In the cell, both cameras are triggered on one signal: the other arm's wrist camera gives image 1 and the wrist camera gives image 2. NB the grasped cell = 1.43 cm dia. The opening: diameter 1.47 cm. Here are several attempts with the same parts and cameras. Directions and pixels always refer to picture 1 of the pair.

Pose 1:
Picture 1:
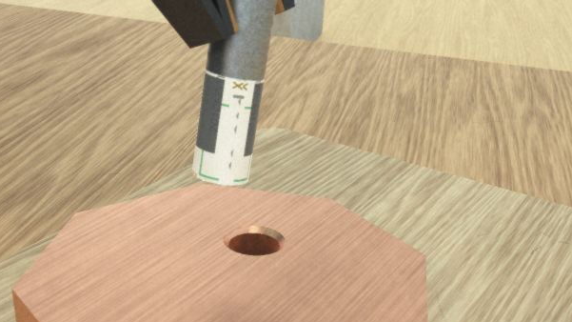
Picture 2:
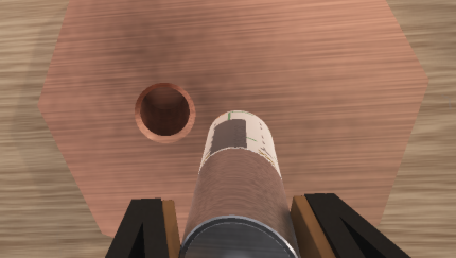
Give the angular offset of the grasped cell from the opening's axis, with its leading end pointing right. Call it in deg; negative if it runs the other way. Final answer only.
-7

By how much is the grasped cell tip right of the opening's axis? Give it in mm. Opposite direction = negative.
-9.7
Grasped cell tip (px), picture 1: (220, 177)
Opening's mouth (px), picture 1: (254, 240)
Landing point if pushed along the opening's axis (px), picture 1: (218, 264)
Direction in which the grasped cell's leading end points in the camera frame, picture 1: [-0.18, 0.91, 0.37]

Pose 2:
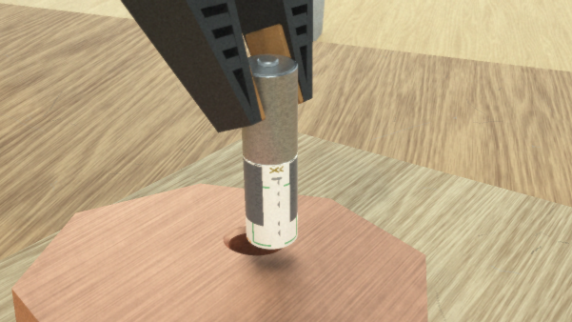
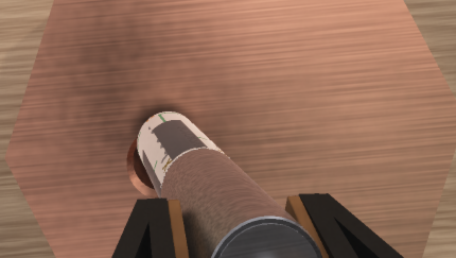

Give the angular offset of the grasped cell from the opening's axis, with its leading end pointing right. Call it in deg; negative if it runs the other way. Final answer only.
4

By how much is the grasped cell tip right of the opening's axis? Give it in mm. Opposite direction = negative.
4.9
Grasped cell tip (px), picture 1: (272, 235)
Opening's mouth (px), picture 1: (254, 240)
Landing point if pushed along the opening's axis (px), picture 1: (271, 248)
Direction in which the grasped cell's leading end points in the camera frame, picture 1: [0.00, 0.81, 0.59]

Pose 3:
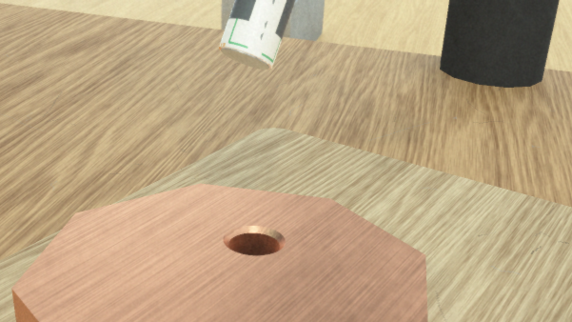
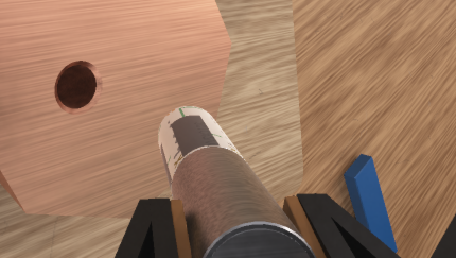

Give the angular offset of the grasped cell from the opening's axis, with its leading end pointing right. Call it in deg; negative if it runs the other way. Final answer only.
-17

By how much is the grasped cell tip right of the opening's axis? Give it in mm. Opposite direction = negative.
-4.4
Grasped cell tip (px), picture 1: (244, 59)
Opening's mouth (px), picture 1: (254, 240)
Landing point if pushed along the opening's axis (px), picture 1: (239, 238)
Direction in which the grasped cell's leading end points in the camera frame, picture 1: [-0.33, 0.94, 0.01]

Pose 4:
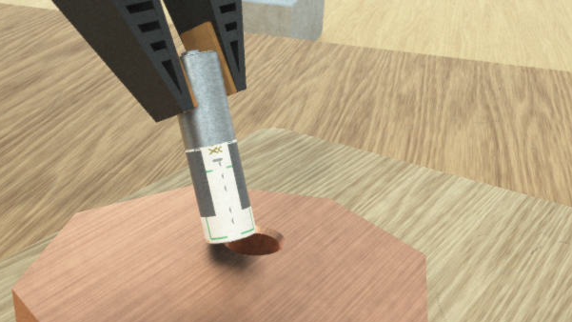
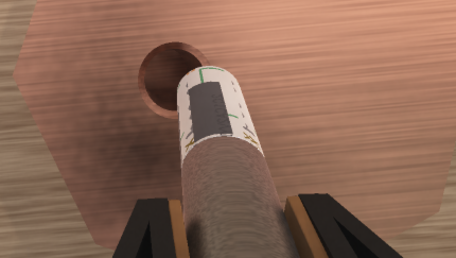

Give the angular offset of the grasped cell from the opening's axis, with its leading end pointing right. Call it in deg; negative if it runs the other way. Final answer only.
14

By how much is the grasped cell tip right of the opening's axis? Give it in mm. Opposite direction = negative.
-6.5
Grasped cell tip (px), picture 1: (231, 237)
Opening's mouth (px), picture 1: (254, 240)
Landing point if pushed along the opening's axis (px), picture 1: (231, 245)
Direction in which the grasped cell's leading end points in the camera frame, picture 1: [0.20, 0.96, 0.21]

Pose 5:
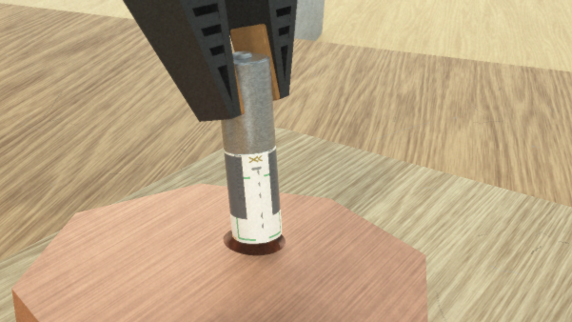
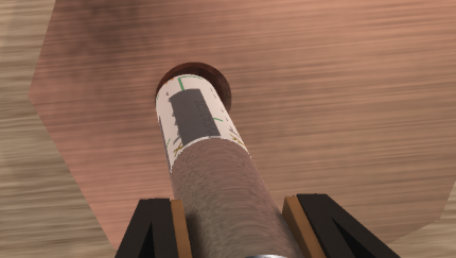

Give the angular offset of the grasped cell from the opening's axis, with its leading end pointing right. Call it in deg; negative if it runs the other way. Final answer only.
7

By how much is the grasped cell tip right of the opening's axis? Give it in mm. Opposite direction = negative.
0.7
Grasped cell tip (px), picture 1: (257, 234)
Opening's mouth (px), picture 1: (254, 240)
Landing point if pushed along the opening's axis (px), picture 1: (257, 237)
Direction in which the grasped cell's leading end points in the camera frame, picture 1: [0.05, 0.90, 0.44]

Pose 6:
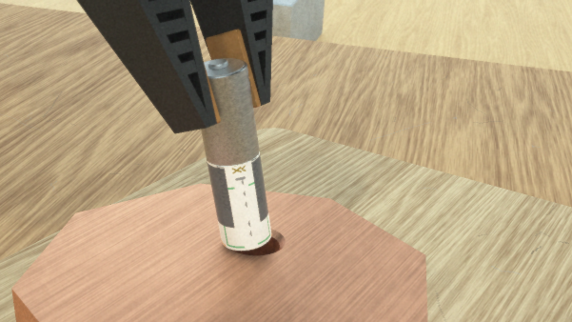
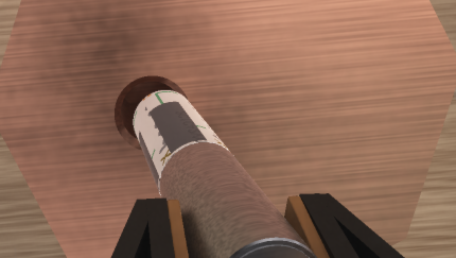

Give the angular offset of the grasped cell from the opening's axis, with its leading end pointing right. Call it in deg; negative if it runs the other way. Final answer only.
10

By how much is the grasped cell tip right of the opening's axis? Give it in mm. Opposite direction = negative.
-2.2
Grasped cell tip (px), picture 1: (246, 238)
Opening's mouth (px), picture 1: (254, 240)
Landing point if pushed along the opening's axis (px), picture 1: (246, 242)
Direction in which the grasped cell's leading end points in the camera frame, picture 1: [0.10, 0.84, 0.54]
